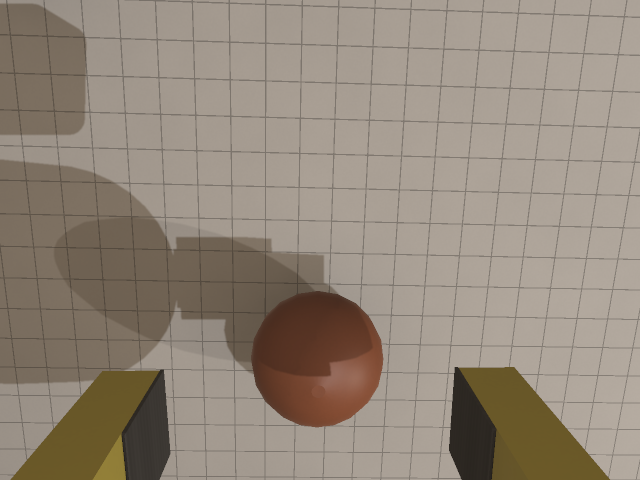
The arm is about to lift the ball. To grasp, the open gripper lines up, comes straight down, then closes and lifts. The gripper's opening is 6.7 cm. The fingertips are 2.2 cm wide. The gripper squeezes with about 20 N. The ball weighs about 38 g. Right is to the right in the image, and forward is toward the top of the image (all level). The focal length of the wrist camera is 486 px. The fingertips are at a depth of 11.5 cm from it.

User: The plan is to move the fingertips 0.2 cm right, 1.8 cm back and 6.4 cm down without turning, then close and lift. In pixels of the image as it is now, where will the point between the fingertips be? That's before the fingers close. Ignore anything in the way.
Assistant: (314, 354)

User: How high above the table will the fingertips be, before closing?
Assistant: 2.8 cm

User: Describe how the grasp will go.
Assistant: It's held firmly, and lifts cleanly.
